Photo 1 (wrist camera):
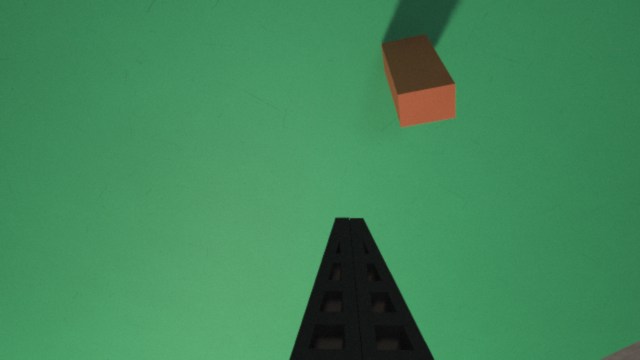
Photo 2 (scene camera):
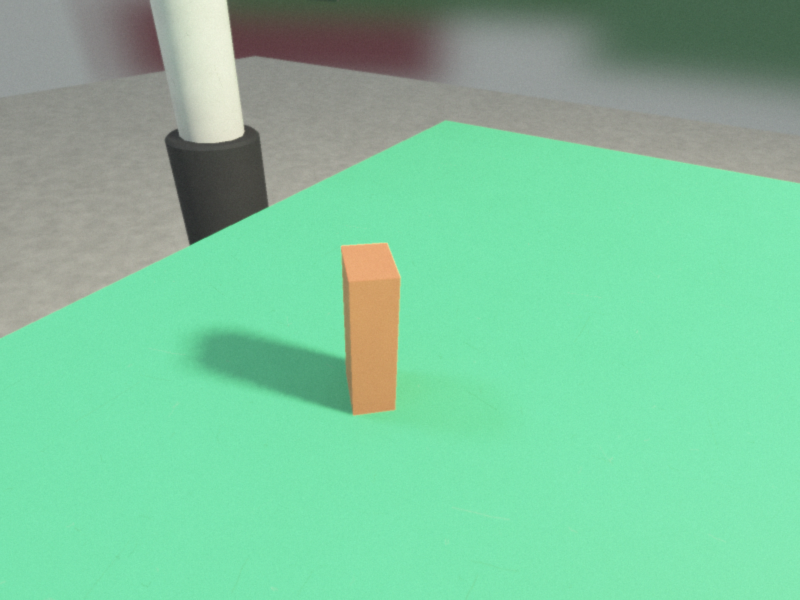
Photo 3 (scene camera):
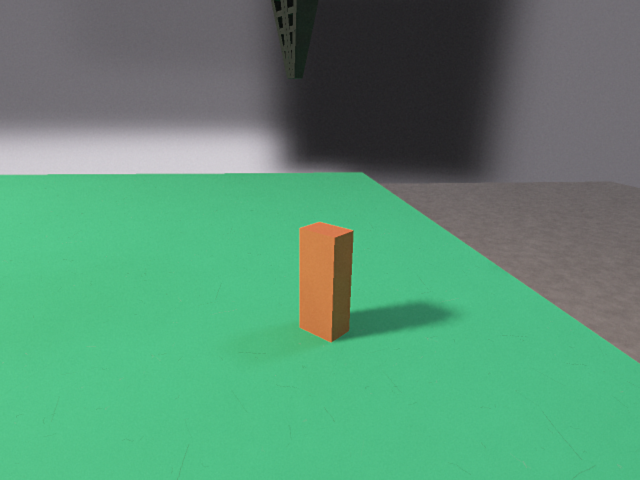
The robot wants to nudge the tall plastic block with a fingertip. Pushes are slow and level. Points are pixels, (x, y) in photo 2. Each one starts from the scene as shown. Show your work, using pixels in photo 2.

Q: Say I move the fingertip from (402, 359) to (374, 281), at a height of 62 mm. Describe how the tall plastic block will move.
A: Center of mass: (369, 332)
The push is 62 mm up, and the edge of the base is 14 mm past the center of mass.
Tipping takes table friction over about 0.2, and most tables have more.
Answer: It starts to tip over.

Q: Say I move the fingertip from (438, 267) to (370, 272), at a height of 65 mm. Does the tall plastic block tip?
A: Center of mass: (369, 332)
The push is 65 mm up, and the edge of the base is 10 mm past the center of mass.
Tipping takes table friction over about 0.2, and most tables have more.
Answer: Yes
